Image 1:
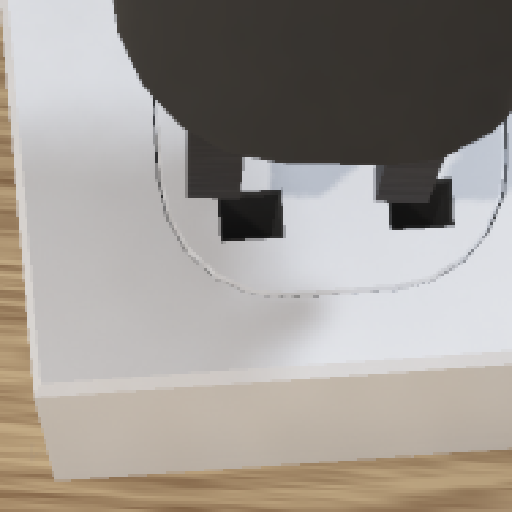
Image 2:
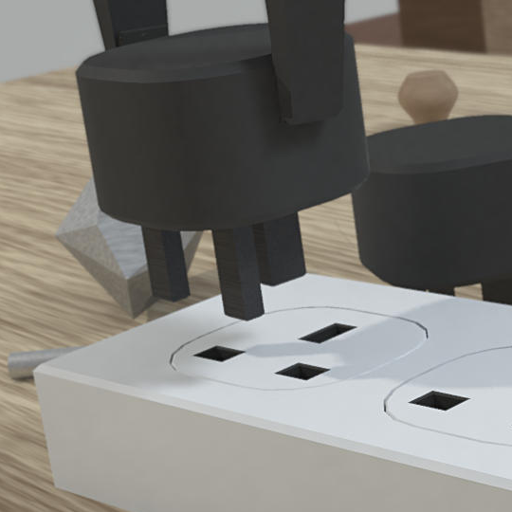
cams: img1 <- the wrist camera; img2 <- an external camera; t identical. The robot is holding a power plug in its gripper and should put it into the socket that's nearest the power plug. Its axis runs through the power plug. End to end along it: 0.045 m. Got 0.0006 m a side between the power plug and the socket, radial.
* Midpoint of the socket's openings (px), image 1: [331, 132]
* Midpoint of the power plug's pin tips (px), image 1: [308, 100]
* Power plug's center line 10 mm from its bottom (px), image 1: [322, 18]
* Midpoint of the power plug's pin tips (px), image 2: [250, 292]
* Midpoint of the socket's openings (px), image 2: [298, 345]
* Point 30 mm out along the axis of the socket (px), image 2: [275, 185]
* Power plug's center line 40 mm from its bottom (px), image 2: [217, 71]
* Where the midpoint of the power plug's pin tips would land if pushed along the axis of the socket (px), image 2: [259, 350]
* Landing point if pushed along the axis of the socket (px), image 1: [294, 176]

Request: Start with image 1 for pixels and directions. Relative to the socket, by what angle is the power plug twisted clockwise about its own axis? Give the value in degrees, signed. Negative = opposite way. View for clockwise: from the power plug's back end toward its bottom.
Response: +5

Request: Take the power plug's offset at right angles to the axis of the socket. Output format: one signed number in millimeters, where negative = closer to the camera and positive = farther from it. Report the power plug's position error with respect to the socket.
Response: -6

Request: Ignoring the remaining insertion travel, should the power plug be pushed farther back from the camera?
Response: Yes.

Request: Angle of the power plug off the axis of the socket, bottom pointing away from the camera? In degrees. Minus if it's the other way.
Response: 0

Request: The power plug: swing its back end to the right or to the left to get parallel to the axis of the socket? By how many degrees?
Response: 0°
